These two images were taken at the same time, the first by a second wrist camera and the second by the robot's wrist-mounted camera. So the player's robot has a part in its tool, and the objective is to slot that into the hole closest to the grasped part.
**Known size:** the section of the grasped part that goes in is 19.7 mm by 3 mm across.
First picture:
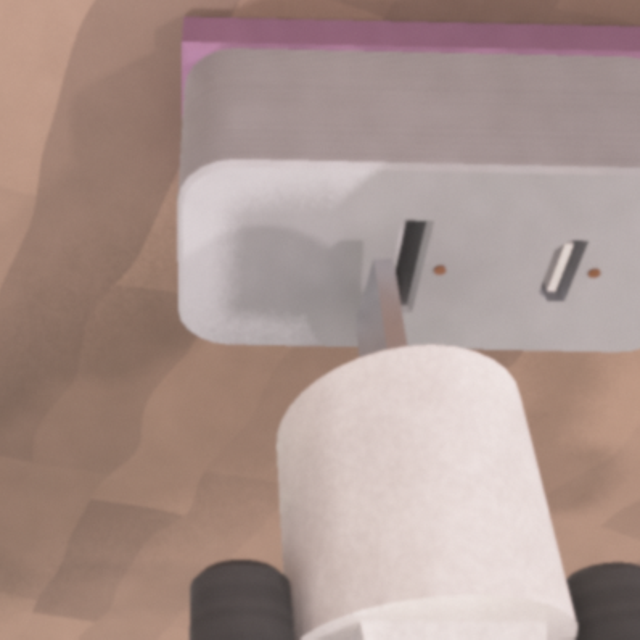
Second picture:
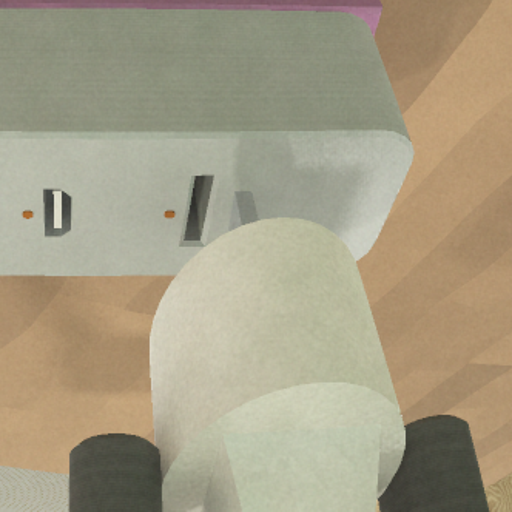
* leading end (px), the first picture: (372, 291)
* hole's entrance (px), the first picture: (407, 268)
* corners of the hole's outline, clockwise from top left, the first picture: (407, 224), (427, 224), (407, 309), (388, 309)
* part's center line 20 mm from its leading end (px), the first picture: (389, 409)
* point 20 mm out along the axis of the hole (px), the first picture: (429, 368)
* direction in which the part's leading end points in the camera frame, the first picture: [0.00, -0.76, 0.65]
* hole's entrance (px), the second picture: (198, 213)
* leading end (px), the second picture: (235, 230)
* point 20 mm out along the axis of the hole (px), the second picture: (209, 308)
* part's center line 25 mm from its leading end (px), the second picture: (255, 341)
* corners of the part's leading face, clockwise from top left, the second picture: (234, 191), (250, 191), (236, 266), (221, 266)
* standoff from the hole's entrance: 4.5 mm
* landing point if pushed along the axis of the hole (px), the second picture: (232, 210)
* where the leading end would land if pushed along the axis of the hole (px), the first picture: (369, 270)
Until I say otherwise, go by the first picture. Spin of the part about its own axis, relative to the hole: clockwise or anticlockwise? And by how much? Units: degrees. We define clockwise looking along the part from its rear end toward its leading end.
0°
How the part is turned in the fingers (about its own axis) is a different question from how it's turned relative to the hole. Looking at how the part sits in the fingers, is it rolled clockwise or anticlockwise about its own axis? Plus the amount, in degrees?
0°
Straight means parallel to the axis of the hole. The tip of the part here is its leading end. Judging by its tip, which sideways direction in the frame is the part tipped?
Right
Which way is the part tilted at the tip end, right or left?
Right
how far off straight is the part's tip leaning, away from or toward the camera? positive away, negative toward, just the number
-10°
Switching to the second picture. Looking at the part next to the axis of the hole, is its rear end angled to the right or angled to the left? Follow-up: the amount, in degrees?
1° right
